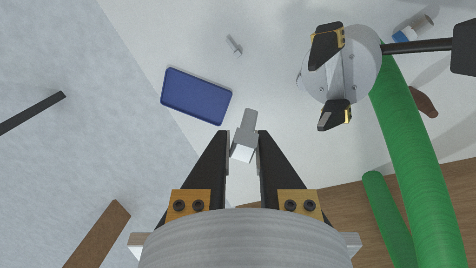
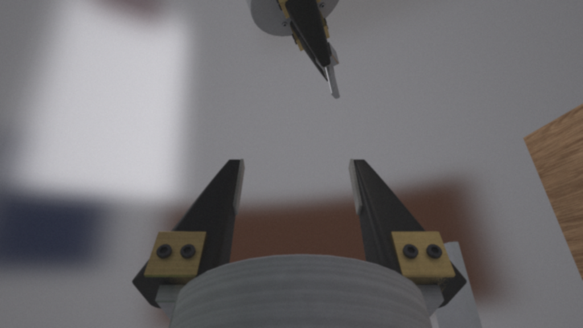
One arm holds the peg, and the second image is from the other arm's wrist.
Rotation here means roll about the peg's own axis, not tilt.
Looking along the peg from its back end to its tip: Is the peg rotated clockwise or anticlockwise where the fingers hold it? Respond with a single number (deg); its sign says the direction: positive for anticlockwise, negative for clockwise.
-15
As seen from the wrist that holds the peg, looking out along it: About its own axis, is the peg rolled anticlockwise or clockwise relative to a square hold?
clockwise
